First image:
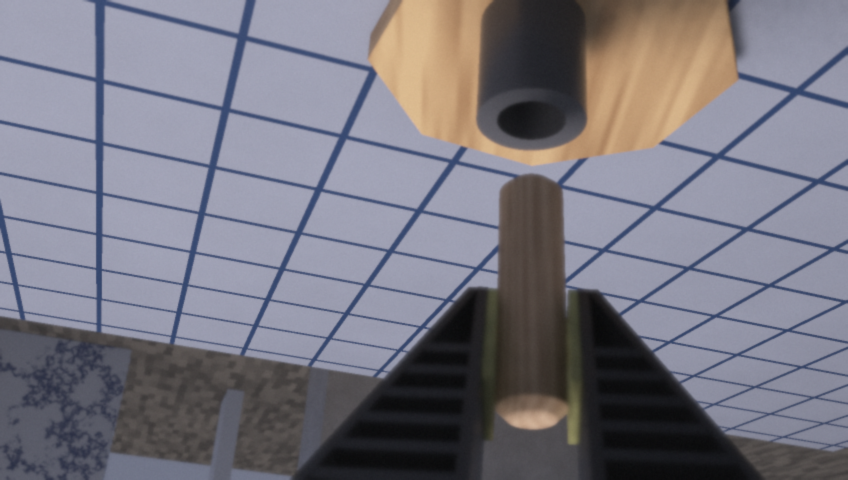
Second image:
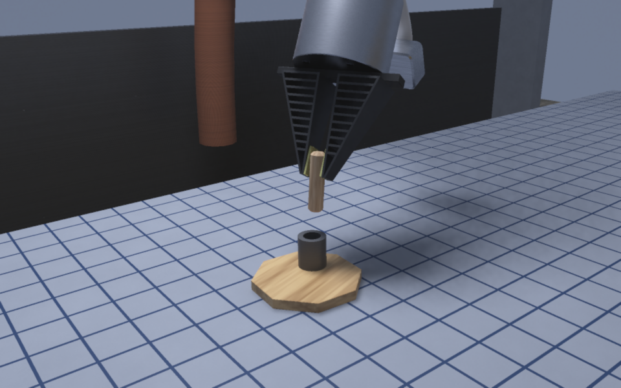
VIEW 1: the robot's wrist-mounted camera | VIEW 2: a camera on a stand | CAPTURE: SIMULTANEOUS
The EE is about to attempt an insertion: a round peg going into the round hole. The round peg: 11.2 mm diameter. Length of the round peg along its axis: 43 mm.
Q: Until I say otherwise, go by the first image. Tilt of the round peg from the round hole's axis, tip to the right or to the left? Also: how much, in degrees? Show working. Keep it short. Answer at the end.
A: Tip at (531, 186)
30 mm back along its center line: (531, 340)
If it were straight, that would be at (528, 347)
The difference has a component of 3.0 px to the right
At about 6.26 px/mm, that's 3.0 / 6.26 = 0.5 mm
Its rear end leans asin(0.5 / 30) = 1° that way, so its tip points to the left
=> left, 1 deg
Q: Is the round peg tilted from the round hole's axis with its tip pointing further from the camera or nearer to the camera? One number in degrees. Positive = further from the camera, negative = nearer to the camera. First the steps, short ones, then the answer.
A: Tip at (531, 186)
30 mm back along its center line: (531, 340)
If it were straight, that would be at (528, 347)
The difference has a component of 6.2 px nearer to the camera
At about 2.15 px/mm, that's 6.2 / 2.15 = 2.9 mm
Its rear end leans asin(2.9 / 30) = 6° that way, so its tip points further from the camera
=> 6
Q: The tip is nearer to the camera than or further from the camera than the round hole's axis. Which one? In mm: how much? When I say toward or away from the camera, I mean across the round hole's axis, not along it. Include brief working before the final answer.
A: The first image: tip at (531, 186), round hole at (531, 121)
The second image: tip at (315, 210), round hole at (311, 235)
Let g be the gap along the axis, d the offset away from the first image's camera, and s the offset to the right in the first image
s ≈ 0.1 mm
In the first image it looks 11.5 mm out along the axis: 0.83 g + 0.56 d = 11.5
In the second image it looks 18.0 mm out along the axis: 0.91 g - 0.36 d - 0.2 s = 18.0
Solving: g = 17.6 mm, d = -5.6 mm
=> nearer, 5.6 mm
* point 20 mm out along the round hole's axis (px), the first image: (529, 213)
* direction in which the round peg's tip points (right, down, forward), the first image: [0.06, -0.85, 0.53]
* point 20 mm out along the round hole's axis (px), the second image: (311, 210)
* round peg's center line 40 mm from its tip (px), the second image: (318, 156)
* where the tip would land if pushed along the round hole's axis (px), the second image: (315, 233)
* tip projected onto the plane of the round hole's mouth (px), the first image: (532, 104)
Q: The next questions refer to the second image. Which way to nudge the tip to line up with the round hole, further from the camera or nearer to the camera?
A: nearer
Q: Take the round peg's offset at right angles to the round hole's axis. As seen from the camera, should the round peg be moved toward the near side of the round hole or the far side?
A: near
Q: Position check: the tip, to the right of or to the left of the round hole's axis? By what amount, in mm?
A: right, 2.8 mm
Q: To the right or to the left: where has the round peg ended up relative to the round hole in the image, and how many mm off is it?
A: To the right, 2.8 mm
